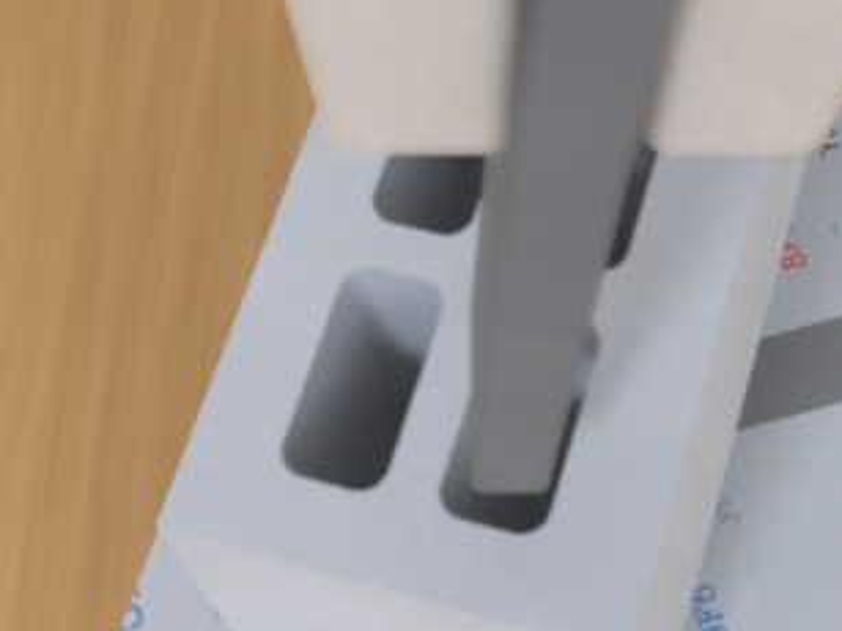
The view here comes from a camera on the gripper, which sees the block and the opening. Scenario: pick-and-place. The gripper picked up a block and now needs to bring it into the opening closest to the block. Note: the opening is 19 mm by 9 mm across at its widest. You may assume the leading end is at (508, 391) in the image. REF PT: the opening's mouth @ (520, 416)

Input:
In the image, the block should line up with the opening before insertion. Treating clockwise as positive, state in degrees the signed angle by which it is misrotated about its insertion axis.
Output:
-17°

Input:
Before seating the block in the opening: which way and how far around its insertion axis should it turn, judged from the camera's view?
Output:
clockwise 17°

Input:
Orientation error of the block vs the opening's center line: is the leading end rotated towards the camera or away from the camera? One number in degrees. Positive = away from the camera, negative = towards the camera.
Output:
4

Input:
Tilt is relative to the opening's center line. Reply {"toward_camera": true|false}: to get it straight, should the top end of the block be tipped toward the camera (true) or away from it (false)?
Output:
{"toward_camera": false}

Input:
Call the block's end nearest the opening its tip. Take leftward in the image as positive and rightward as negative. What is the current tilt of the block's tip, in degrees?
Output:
7°

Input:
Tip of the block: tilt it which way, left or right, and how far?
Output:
7° to the right

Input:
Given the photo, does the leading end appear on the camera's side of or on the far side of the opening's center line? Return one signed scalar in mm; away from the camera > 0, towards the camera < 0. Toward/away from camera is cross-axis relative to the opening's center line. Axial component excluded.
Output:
-1.4
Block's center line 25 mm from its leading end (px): (532, 256)
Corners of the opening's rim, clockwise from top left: (500, 298), (607, 323), (542, 541), (431, 512)
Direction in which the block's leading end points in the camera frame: [-0.04, 0.40, 0.91]
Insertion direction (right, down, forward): [0.09, 0.44, 0.89]
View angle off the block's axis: 20 degrees
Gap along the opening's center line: 8.8 mm
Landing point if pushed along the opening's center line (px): (516, 434)
